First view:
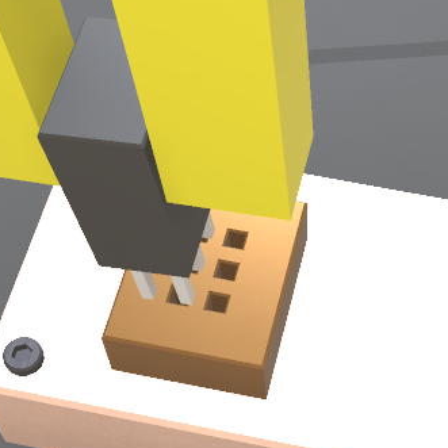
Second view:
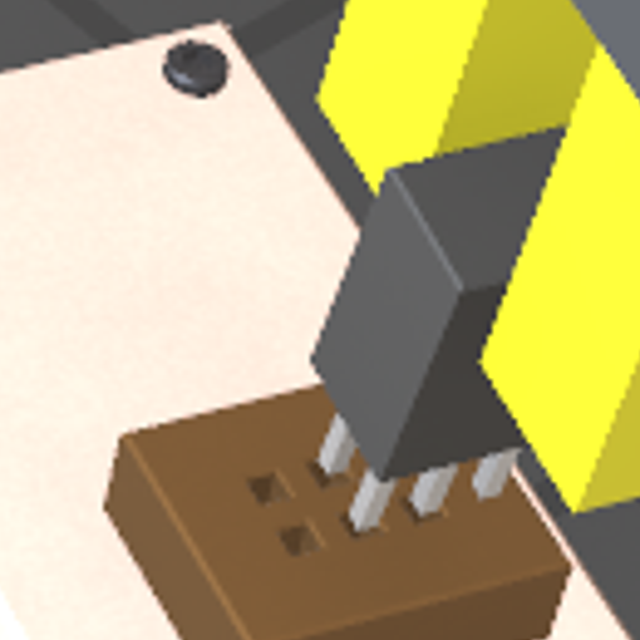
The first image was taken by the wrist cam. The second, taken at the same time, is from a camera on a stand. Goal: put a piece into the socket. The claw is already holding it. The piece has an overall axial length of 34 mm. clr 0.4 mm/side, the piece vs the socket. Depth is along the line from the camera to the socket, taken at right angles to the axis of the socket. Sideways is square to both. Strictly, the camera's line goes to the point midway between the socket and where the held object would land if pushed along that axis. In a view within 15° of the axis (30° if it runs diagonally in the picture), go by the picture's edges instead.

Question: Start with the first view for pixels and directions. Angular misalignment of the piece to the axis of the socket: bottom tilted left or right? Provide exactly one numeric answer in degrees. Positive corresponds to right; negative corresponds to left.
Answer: 6
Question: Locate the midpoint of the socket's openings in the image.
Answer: (207, 266)
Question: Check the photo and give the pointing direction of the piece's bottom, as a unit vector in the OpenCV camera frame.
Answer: [0.07, 0.46, 0.89]
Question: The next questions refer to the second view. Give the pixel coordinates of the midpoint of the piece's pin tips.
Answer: (408, 476)
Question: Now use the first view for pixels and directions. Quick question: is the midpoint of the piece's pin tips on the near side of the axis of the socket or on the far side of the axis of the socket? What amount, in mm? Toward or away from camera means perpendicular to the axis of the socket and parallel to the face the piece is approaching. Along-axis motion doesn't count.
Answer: 1.6 mm to the near side
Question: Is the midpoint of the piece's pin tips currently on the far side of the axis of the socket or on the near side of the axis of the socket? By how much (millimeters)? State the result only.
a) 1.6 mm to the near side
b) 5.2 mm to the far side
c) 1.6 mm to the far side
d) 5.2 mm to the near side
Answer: a
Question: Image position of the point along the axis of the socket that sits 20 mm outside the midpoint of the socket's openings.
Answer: (194, 174)
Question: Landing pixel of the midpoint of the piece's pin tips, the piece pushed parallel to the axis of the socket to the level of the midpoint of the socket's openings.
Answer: (182, 281)
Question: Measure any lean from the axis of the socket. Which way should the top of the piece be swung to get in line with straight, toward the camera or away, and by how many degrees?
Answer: Toward the camera, 2°
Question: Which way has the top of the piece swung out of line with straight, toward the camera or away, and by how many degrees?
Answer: Away from the camera, 2°
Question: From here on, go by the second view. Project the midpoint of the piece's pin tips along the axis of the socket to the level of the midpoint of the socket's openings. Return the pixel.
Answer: (397, 513)
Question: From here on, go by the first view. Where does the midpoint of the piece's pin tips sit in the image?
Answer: (179, 263)
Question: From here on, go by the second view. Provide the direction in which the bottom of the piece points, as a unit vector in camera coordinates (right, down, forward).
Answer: [-0.06, 0.64, 0.76]
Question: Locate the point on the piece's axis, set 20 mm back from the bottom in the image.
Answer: (477, 318)
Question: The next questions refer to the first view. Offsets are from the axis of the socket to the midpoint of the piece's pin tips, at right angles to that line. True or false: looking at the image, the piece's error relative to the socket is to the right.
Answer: False
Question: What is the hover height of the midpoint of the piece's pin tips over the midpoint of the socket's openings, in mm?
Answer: 4.4
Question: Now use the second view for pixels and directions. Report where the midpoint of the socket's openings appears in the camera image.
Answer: (345, 495)
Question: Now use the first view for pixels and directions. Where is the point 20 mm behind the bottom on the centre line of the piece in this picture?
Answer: (143, 164)
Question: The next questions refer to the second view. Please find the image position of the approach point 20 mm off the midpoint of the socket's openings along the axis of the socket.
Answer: (396, 319)
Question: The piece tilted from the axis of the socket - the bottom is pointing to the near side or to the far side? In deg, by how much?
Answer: 4° to the far side
